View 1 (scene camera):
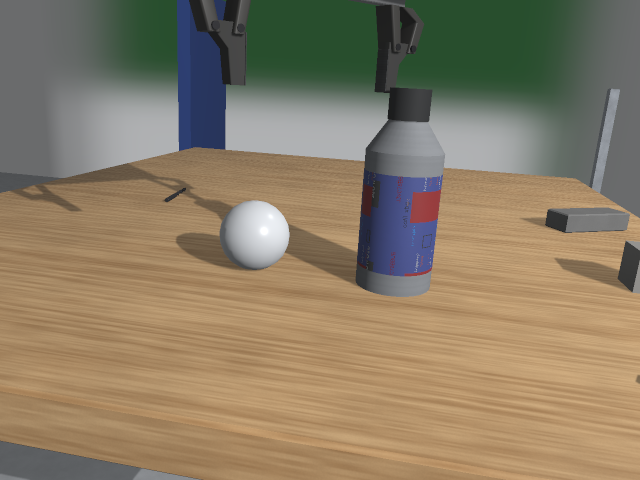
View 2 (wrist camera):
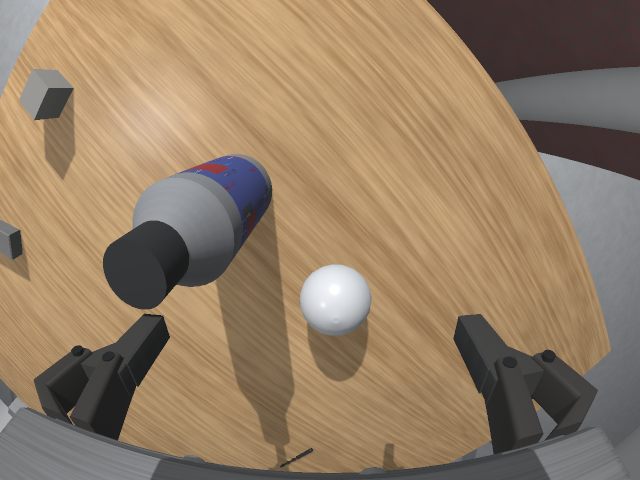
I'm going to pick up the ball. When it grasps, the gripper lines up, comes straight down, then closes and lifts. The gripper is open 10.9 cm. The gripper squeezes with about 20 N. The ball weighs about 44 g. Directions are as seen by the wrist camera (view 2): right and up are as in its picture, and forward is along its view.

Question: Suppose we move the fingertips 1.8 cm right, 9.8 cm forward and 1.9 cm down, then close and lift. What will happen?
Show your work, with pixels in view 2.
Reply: Open fingertips: (259, 317) and (420, 315)
Their height above the table: 4.9 cm
Way in: clear.
The fingers overlap it by 0.3 cm from their tips.
They meet a corner or a slope.
That's too steep for friction to hold.
Answer: It slips out of the fingers as they lift.

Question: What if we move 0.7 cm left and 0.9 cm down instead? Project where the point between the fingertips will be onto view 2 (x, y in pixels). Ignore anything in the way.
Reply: (286, 356)

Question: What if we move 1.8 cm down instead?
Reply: (306, 378)
